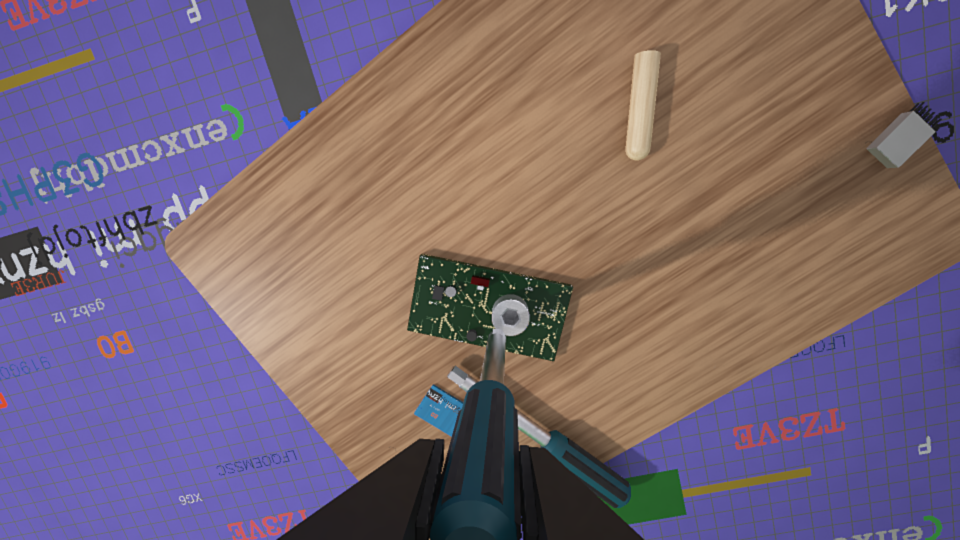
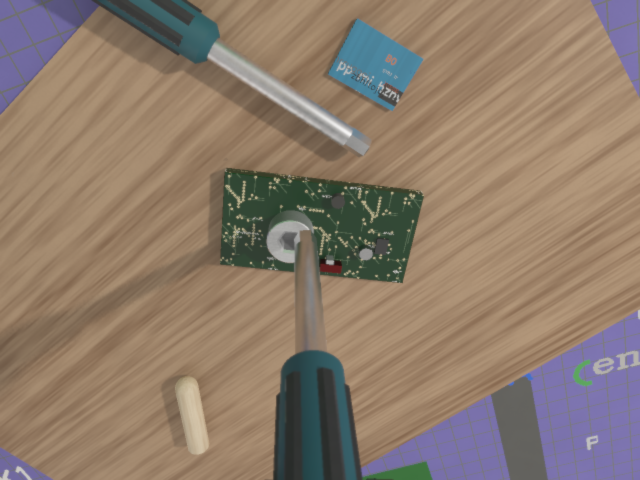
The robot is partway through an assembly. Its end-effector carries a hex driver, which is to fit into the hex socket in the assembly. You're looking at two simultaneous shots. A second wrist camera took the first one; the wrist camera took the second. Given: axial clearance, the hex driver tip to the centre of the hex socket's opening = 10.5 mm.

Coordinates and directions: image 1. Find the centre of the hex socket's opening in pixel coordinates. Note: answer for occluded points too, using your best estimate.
(510, 318)

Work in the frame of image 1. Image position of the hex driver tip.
(497, 336)

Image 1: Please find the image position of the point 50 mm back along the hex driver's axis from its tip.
(492, 372)

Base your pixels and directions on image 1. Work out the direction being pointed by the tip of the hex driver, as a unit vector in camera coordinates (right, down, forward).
[0.08, -0.13, 0.99]

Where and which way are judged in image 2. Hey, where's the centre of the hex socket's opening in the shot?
(290, 242)

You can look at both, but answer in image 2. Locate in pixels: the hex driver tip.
(305, 238)

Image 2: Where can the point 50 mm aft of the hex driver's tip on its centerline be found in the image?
(309, 312)

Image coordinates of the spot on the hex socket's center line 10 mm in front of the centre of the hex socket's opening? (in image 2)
(289, 252)

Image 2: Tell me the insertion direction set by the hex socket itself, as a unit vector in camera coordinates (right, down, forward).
[-0.02, -0.43, 0.90]

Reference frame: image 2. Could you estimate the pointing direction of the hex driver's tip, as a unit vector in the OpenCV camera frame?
[-0.04, -0.48, 0.88]

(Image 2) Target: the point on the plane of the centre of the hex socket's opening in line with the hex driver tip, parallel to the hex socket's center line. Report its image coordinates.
(305, 227)

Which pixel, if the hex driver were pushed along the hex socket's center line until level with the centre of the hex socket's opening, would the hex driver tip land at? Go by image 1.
(497, 329)

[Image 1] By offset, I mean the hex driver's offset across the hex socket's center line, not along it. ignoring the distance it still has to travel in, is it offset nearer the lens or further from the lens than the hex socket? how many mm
further from the lens, 6.7 mm

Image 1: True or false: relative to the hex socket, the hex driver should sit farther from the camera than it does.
False

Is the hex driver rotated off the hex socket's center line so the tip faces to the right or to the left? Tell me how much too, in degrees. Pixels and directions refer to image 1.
right, 1°

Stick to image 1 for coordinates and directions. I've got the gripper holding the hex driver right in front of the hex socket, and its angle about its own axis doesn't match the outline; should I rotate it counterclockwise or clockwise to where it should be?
Rotate it 8° clockwise.

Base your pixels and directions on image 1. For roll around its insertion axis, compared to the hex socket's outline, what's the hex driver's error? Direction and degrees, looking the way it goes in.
Counterclockwise 8°

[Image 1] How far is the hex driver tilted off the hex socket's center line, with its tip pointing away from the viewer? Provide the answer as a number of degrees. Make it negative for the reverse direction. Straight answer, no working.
3

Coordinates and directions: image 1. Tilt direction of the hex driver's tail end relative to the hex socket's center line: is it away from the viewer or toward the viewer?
toward

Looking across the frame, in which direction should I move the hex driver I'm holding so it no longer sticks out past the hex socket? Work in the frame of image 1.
To the right.
